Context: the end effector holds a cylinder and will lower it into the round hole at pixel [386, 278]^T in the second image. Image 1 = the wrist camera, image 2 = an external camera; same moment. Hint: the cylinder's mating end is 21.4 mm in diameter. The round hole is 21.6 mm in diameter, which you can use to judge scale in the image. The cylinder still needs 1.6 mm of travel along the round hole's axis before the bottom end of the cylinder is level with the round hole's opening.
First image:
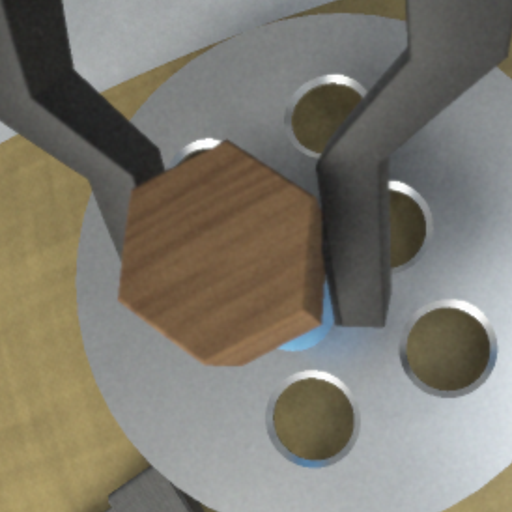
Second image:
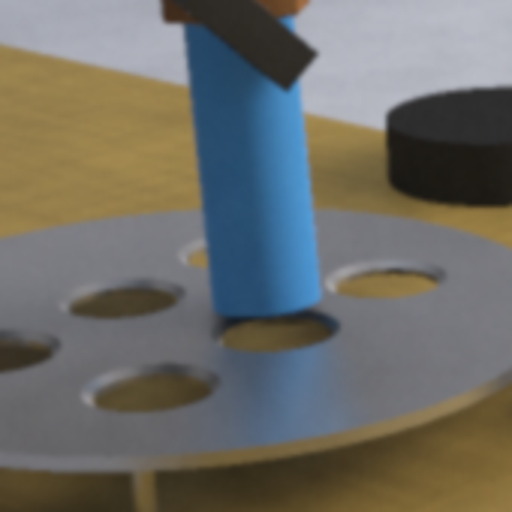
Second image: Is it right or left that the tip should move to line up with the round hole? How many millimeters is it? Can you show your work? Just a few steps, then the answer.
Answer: Tip at [266, 302], round hole at [386, 278]
Gap along the axis ≈ 1.6 mm
Pushed straight in, it lands at [267, 310]
Its miss has a component of 120.5 px left
Scale that way ≈ 4.98 px/mm
Offset = 120.5 / 4.98 = 24.2 mm
=> 24.2 mm right

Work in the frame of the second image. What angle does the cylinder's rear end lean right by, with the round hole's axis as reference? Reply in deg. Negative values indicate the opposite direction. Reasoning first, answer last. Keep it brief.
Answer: Tip at [266, 302]
30 mm back along its center line: [252, 156]
If it were straight, that would be at [258, 158]
The difference has a component of 6.7 px left
At about 5.17 px/mm, that's 6.7 / 5.17 = 1.3 mm
Its rear end leans asin(1.3 / 30) = 2° that way, so its tip points right
=> -2

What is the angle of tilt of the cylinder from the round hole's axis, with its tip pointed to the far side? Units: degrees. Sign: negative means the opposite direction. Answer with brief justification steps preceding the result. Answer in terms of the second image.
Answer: If it were straight, the cylinder would be seen about 71° from end-on
It's seen about 76° from end-on
Its rear end leans 76 - 71 = 5° to the far side, so its tip points to the near side
=> -5

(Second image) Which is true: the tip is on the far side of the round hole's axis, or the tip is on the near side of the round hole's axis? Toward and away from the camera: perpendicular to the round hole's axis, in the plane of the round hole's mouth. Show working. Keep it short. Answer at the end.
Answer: The second image: tip at [266, 302], round hole at [386, 278]
The first image: tip at [294, 309], round hole at [312, 419]
Let g be the gap along the axis, d the offset away from the second image's camera, and s the offset to the right in the second image
s ≈ -24.2 mm
In the second image it looks -3.5 mm out along the axis: 0.95 g + 0.32 d + 0.01 s = -3.5
In the first image it looks -27.6 mm across the axis (down is positive): 0.74 d + 0.67 s = -27.6
Solving: g = 1.8 mm, d = -15.4 mm
=> near side

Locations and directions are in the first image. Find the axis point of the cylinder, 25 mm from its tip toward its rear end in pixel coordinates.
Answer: [278, 297]

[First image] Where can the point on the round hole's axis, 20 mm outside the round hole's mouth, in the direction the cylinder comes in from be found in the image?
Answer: [295, 427]

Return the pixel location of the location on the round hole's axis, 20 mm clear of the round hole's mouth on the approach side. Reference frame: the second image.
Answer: [382, 186]

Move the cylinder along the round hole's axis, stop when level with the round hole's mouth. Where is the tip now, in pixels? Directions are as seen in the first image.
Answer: [295, 309]
